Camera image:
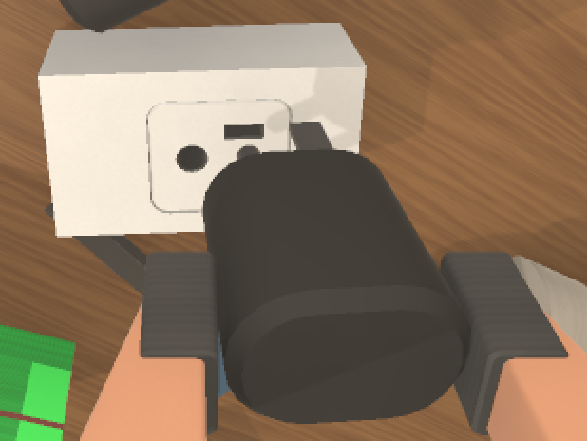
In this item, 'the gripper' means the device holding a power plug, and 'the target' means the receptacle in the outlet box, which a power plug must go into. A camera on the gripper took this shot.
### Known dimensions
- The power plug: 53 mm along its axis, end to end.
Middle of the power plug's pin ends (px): [276, 152]
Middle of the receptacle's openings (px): [219, 158]
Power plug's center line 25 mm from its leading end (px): [304, 231]
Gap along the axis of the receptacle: 6.2 mm
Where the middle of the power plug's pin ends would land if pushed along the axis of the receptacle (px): [272, 136]
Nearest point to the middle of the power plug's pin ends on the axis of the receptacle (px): [221, 175]

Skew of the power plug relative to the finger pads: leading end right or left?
Left

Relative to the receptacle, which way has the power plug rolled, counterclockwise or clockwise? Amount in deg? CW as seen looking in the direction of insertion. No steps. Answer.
1° clockwise

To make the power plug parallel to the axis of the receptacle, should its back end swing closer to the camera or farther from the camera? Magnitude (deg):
1° farther

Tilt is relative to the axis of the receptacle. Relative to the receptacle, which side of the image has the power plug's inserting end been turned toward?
Left

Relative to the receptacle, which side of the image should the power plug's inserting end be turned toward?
Right

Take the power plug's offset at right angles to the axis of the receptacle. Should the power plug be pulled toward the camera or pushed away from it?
pushed

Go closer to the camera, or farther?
Farther.

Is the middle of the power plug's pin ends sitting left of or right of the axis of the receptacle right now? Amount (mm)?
11.9 mm right

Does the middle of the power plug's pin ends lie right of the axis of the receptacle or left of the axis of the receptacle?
Right
